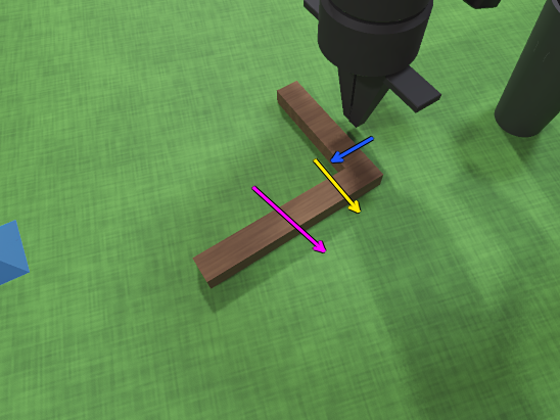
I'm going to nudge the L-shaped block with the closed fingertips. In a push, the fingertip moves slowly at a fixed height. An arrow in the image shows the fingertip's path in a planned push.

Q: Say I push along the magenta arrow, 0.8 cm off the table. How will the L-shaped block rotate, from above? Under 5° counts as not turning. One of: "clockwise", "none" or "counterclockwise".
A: counterclockwise
